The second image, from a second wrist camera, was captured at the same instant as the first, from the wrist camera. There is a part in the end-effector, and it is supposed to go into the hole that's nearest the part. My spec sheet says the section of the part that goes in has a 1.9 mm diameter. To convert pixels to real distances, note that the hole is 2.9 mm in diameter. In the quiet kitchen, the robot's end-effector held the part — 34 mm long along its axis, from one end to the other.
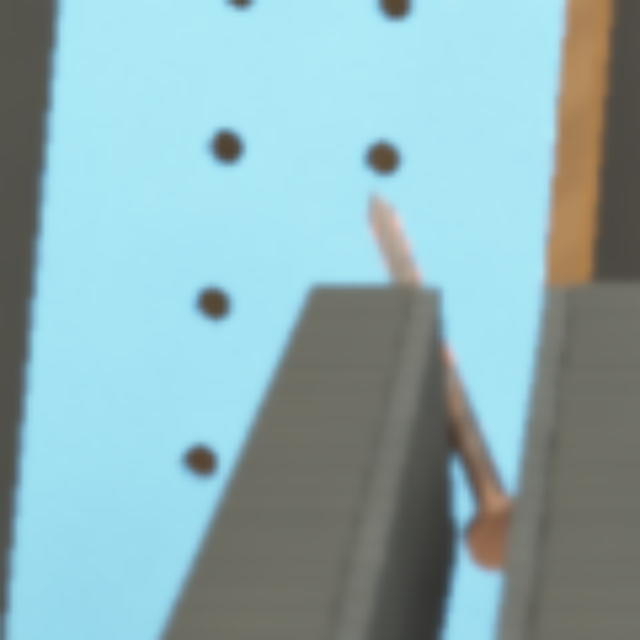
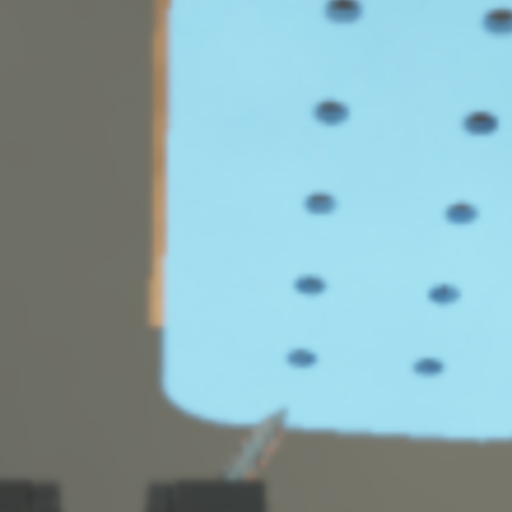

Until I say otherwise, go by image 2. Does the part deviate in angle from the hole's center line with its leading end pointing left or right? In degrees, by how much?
Right, 19.7°

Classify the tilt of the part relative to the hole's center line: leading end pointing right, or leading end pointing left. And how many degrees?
Right, 19.7°

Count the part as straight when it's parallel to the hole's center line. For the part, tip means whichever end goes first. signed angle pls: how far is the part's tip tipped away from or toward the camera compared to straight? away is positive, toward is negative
+25.6°

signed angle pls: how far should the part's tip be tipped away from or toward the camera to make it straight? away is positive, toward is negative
-25.6°

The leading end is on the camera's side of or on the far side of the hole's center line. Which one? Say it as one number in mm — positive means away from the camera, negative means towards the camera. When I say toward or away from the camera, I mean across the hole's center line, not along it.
0.2
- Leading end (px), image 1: (371, 190)
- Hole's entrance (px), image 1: (382, 159)
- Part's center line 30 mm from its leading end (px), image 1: (486, 488)
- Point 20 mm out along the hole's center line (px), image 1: (340, 194)
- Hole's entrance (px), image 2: (319, 204)
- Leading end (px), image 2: (286, 407)
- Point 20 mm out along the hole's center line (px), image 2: (311, 418)
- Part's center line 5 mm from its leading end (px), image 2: (260, 442)
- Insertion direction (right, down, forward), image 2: [0.03, -0.76, 0.65]
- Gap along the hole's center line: 19.1 mm
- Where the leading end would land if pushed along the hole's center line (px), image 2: (296, 204)
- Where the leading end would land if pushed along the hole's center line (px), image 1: (408, 157)
